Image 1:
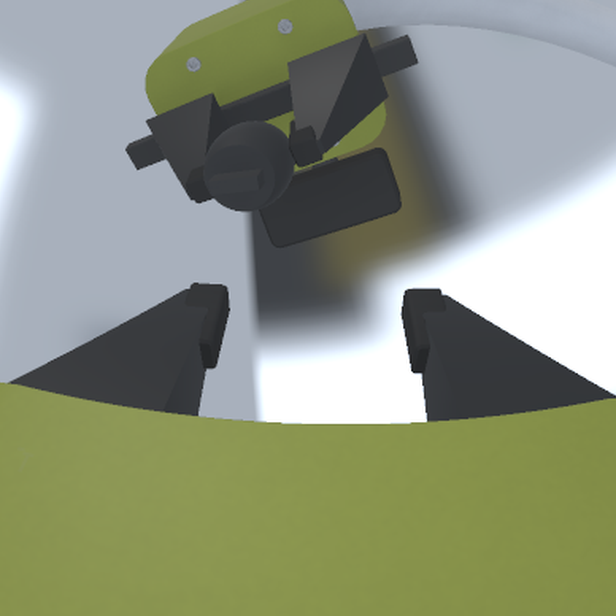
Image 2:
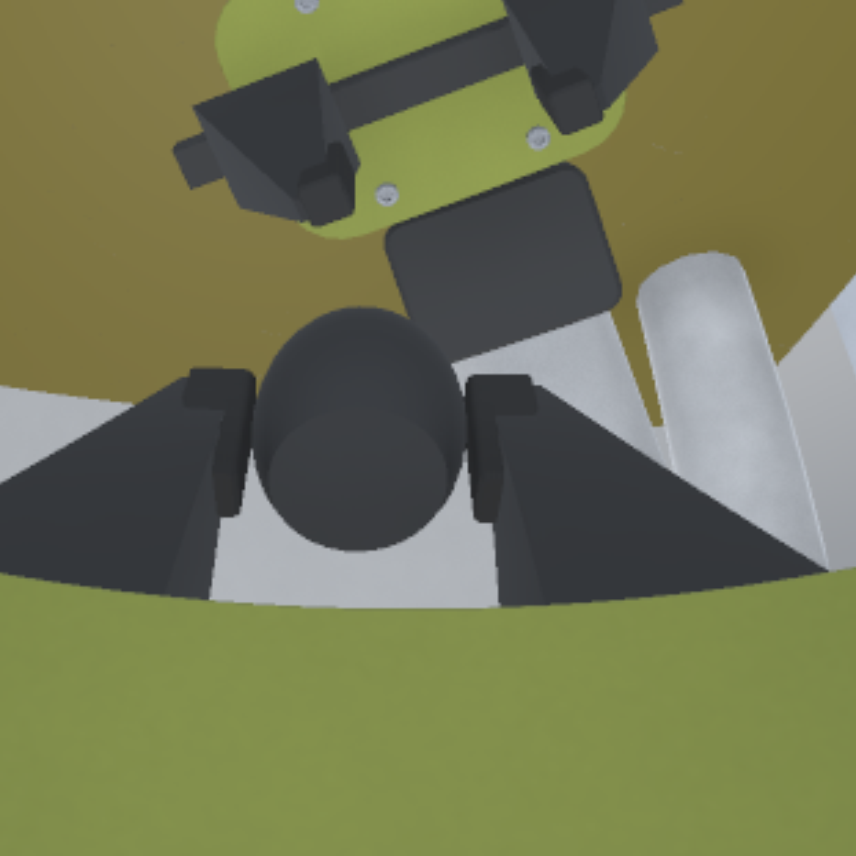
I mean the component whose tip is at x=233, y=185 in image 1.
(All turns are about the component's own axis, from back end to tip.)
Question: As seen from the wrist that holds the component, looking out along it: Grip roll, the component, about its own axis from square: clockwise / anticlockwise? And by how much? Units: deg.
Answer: 12° anticlockwise
